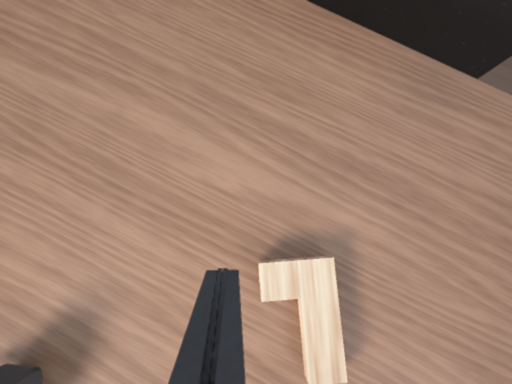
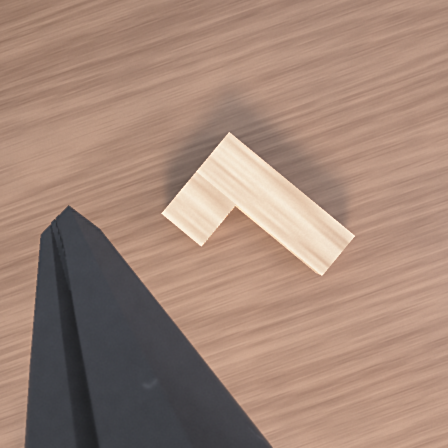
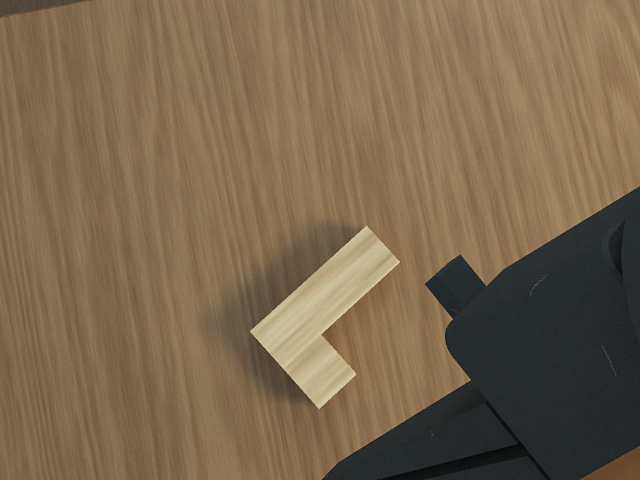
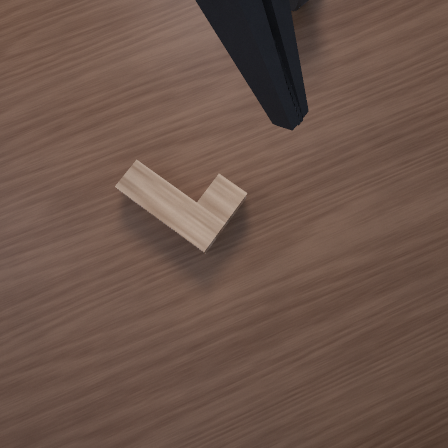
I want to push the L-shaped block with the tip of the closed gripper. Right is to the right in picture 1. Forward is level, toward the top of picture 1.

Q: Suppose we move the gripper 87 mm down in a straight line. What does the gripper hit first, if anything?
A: Nothing
